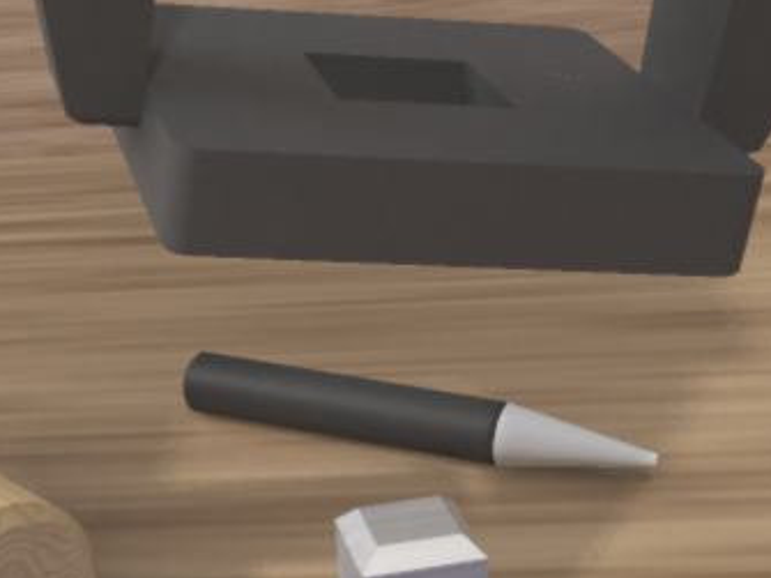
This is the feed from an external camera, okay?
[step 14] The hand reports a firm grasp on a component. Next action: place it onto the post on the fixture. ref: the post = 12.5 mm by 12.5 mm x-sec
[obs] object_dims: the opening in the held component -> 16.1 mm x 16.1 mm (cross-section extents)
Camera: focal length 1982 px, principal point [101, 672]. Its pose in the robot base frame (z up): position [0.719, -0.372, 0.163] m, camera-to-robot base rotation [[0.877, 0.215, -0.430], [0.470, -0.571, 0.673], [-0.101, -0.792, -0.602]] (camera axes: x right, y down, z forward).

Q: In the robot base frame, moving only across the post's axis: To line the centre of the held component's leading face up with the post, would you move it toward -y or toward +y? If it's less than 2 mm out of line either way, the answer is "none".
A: -y

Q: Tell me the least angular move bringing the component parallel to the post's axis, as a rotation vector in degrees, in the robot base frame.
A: [6, -9, 1]

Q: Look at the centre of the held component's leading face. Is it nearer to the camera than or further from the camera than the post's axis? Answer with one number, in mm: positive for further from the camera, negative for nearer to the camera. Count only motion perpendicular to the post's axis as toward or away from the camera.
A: 6

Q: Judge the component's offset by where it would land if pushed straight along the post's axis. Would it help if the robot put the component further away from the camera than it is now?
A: No

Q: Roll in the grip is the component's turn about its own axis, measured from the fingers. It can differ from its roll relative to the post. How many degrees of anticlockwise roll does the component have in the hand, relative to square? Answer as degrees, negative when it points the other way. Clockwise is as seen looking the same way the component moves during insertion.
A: 0

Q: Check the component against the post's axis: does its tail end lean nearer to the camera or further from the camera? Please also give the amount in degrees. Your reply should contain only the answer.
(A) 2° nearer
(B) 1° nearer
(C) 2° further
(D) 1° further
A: C

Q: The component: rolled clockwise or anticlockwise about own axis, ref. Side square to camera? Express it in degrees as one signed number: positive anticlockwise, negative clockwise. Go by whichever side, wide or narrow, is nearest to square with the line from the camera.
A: 16

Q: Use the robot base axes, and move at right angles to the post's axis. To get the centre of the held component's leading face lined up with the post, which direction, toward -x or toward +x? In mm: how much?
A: 3 mm +x

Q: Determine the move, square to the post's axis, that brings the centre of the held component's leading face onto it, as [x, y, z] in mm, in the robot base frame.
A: [2.8, -5.2, 0.5]

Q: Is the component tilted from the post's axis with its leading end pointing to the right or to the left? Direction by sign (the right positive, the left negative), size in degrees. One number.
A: -11

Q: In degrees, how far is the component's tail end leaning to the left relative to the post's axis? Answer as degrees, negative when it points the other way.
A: -11
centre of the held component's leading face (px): [390, 175]
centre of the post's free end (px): [408, 520]
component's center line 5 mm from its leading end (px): [398, 122]
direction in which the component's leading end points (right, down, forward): [-0.08, 0.85, 0.51]
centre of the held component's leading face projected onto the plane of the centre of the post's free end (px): [401, 494]
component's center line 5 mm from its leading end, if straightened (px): [388, 122]
